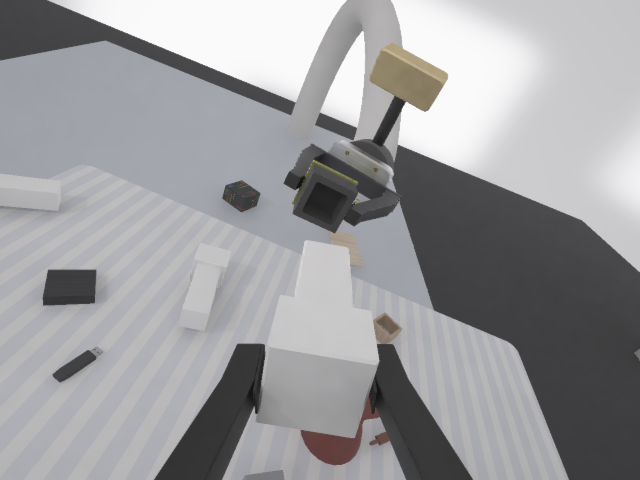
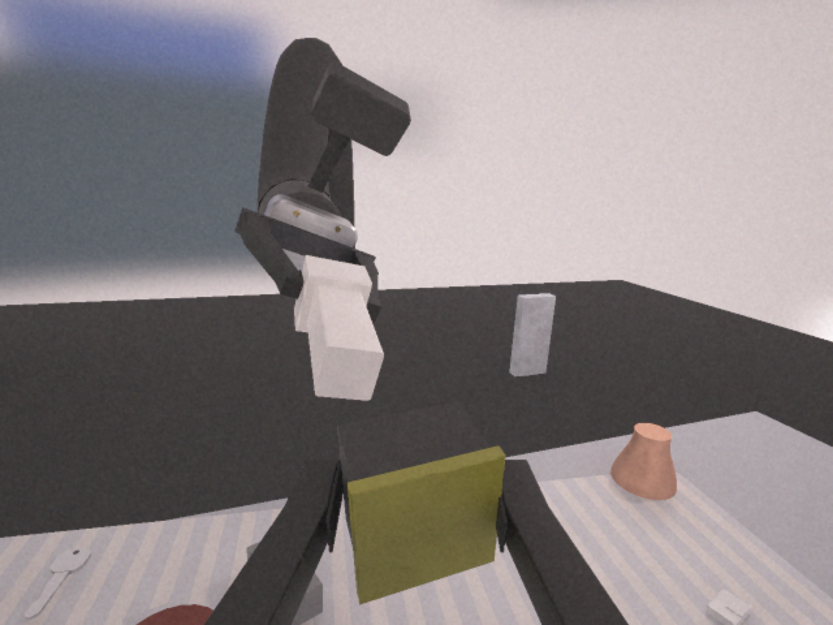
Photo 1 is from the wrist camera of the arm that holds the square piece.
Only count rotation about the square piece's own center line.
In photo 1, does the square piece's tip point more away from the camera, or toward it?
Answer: Away
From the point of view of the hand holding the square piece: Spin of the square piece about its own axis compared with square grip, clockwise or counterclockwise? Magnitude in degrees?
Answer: Clockwise, 10°
